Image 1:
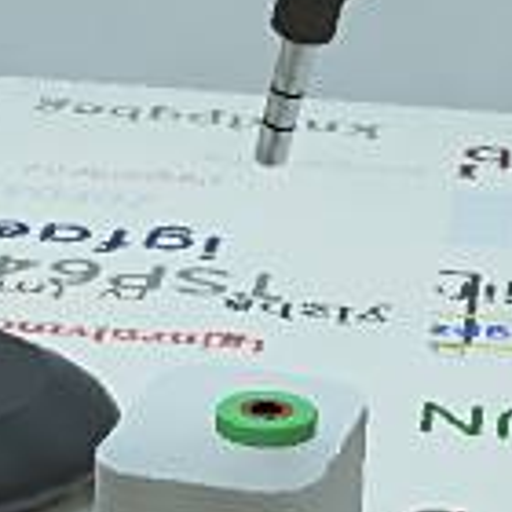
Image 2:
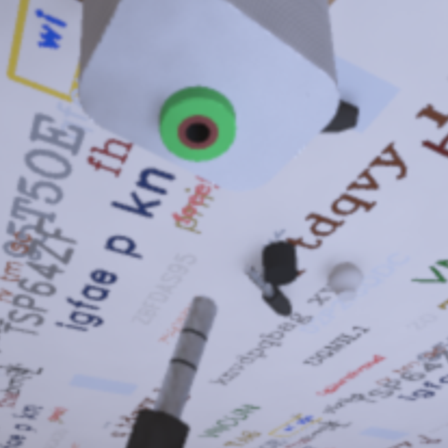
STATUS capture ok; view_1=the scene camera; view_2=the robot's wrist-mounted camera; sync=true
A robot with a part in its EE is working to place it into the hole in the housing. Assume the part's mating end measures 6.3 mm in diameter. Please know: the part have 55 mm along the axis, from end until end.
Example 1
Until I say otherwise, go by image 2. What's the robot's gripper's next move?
Swing the part's tail end 18.9° right and 3.6° toward the camera, pivoting on its leading end. Shift the part 1.1 mm left and 1.1 mm away from the camera. Then push it straight in.
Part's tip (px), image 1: (269, 161)
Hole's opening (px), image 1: (266, 409)
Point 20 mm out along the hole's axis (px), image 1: (270, 312)
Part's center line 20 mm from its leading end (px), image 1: (291, 73)
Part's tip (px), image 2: (206, 300)
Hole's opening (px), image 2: (198, 132)
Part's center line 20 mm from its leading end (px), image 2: (178, 379)
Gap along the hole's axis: 50.0 mm
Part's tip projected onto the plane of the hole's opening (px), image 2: (202, 129)
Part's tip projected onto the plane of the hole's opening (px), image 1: (259, 407)
